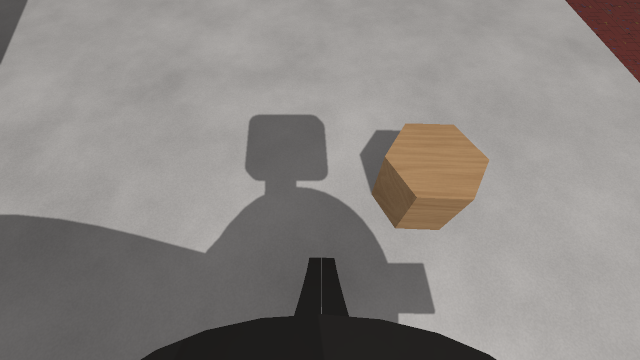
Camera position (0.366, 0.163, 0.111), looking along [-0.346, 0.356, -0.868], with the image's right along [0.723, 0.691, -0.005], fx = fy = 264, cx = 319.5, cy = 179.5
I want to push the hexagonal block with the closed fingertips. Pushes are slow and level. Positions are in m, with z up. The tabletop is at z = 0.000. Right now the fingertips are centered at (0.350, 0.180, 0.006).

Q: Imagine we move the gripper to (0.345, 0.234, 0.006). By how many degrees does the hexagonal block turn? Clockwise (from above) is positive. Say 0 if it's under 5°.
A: 27
